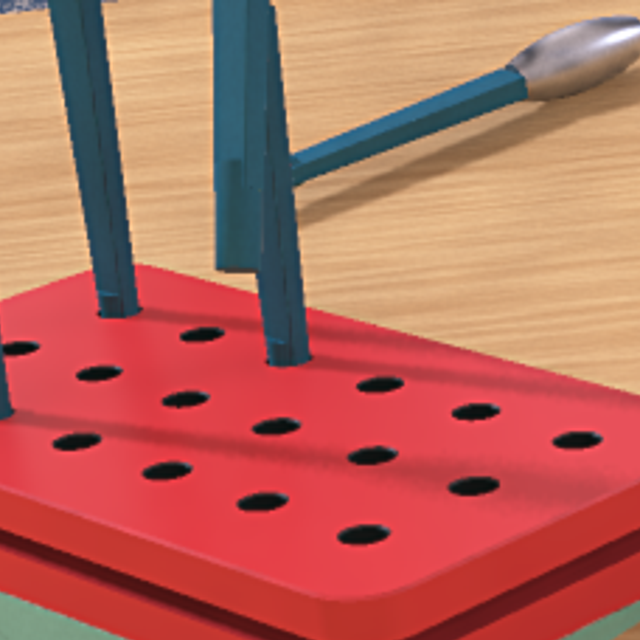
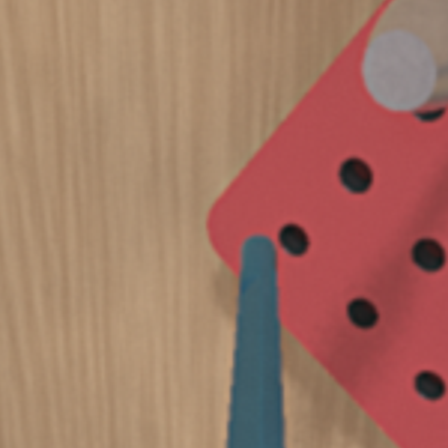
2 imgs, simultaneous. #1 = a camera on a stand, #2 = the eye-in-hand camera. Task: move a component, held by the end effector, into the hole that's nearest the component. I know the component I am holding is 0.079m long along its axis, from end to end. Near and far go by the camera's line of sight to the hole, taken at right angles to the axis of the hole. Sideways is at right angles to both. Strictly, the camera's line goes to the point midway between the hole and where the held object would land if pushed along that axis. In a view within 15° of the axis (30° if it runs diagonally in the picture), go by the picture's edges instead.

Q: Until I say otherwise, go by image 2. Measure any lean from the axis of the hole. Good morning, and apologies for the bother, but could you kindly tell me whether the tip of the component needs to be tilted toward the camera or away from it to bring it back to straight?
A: Toward
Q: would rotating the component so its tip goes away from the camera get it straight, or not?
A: no
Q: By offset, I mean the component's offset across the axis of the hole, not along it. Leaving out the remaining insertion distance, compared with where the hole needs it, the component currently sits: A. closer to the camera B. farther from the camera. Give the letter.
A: B
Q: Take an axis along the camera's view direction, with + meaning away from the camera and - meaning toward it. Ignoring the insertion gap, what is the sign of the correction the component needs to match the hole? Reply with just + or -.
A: -
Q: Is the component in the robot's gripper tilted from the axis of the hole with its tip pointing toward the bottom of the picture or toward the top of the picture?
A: up
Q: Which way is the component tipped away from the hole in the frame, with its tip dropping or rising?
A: rising
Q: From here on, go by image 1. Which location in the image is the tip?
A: (237, 270)
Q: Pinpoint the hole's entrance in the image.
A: (262, 501)
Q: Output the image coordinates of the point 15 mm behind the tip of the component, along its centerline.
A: (239, 134)
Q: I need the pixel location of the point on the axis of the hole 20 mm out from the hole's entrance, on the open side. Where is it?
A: (241, 336)
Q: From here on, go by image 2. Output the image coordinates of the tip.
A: (258, 249)
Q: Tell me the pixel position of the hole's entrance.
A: (355, 176)
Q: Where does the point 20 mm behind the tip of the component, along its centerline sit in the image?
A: (257, 324)
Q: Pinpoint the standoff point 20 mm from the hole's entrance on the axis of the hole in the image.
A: (300, 223)
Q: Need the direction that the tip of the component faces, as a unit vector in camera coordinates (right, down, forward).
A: [0.01, -0.65, 0.76]
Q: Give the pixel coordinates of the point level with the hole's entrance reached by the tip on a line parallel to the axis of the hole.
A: (340, 179)
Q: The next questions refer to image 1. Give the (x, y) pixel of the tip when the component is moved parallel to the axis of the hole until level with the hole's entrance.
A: (268, 510)
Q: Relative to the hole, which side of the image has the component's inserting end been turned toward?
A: Left
